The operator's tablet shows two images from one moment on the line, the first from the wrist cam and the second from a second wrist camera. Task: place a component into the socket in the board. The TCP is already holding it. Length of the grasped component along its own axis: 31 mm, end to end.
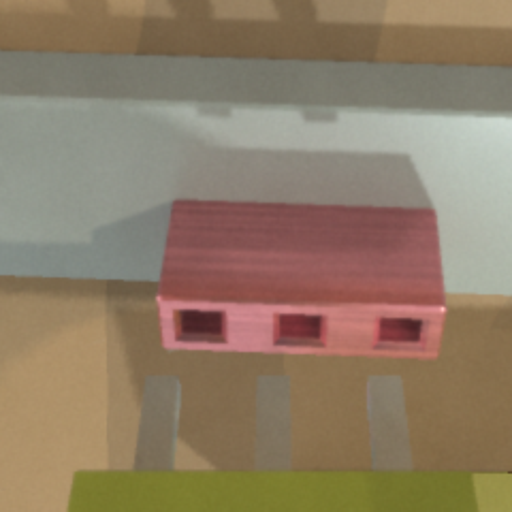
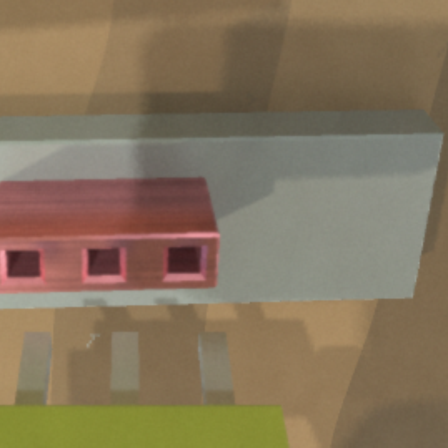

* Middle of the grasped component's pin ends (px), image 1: (273, 387)
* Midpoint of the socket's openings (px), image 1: (300, 330)
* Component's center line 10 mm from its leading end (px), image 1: (273, 469)
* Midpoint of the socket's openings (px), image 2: (104, 265)
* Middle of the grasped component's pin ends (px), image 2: (125, 340)
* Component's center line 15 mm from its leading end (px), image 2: (124, 441)
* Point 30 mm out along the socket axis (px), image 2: (108, 436)
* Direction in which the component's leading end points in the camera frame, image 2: [0.00, -0.50, 0.87]
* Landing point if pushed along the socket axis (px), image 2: (122, 289)
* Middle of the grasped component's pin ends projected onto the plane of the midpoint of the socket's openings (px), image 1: (277, 306)
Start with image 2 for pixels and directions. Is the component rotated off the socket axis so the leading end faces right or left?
Right
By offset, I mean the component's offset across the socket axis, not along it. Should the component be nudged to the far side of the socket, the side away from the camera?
No
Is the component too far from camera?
Yes
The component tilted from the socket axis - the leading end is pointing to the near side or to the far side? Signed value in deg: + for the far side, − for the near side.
-6.5
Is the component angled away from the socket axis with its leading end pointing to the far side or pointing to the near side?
Near side
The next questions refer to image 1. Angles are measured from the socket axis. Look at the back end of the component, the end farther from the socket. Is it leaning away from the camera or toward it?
Toward it
